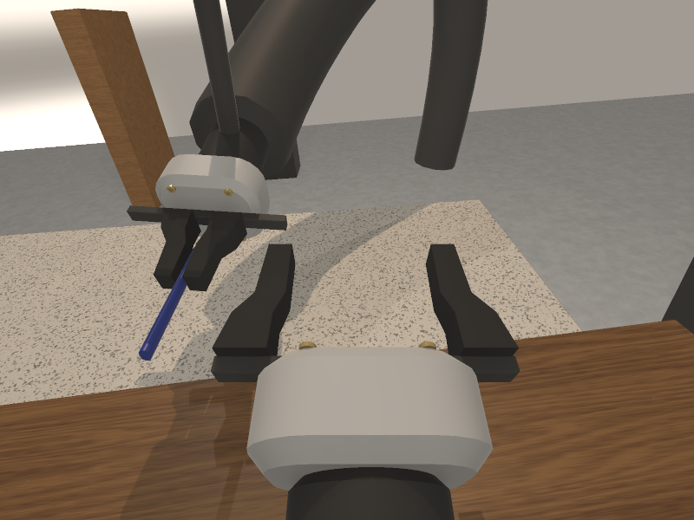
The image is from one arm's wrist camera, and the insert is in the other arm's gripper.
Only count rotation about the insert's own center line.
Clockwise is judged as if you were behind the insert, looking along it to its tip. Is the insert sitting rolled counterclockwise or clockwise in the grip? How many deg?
1 degree clockwise
